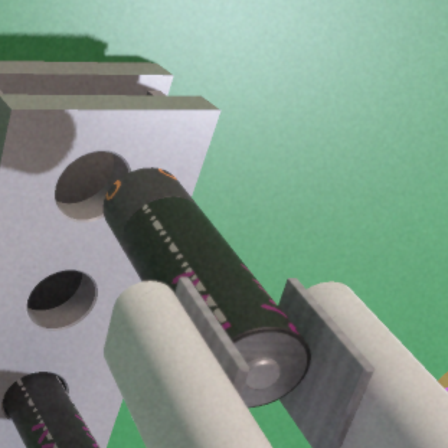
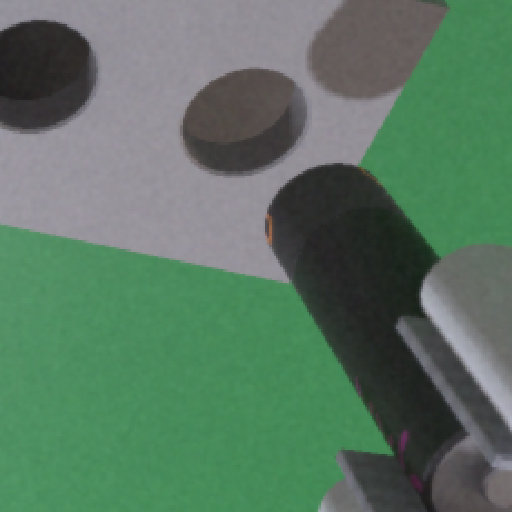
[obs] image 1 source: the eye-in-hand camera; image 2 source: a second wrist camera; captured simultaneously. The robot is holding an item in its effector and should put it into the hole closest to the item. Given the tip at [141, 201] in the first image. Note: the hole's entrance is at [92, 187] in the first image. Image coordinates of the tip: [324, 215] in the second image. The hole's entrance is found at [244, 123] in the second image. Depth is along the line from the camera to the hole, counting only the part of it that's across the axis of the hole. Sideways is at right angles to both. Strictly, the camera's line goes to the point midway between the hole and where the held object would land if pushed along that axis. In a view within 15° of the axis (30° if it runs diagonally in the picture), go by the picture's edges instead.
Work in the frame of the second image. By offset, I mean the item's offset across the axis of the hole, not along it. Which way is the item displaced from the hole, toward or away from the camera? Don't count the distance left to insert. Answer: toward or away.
away
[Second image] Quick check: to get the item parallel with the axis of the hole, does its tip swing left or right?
Right
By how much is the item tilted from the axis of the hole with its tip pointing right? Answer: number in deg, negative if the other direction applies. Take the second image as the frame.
-6
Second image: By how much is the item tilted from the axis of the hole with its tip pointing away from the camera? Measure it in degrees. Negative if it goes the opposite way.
6
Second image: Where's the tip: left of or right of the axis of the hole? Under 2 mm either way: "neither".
Right
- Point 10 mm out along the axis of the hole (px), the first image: [114, 211]
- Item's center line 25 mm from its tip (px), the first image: [191, 273]
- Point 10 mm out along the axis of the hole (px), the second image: [261, 167]
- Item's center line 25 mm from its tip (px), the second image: [401, 327]
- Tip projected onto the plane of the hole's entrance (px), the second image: [290, 134]
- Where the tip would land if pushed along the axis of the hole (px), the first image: [100, 159]
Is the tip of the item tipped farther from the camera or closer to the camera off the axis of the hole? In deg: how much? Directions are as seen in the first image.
7° farther
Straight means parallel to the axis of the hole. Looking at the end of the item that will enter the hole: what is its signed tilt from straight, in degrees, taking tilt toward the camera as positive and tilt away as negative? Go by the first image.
-7°
